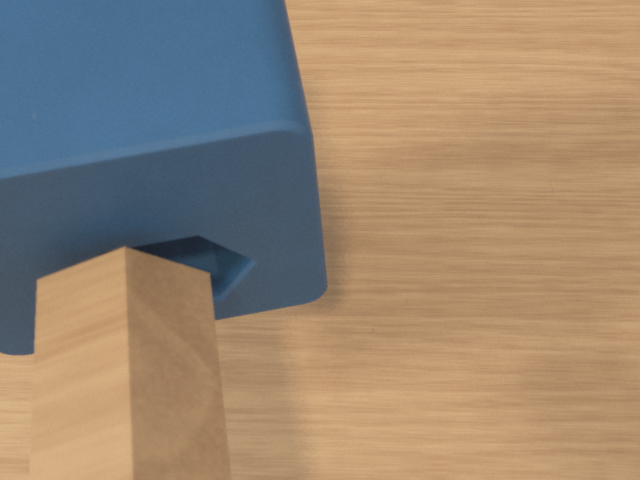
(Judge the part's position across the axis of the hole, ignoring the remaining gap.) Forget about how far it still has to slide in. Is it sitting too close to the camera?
Yes
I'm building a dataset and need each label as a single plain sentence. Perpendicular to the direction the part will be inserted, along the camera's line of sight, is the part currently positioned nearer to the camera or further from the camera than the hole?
It is positioned nearer to the camera.
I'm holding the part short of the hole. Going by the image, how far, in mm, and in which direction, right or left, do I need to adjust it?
9.6 mm, right
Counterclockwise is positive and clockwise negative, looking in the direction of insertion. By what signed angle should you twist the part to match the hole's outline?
-15.9°
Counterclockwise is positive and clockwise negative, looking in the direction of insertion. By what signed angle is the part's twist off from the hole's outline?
+15.9°
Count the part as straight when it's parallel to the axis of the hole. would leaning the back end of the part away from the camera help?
yes
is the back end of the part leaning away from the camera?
no
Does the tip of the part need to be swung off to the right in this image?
No.
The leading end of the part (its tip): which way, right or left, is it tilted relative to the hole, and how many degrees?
Right, 2.0°
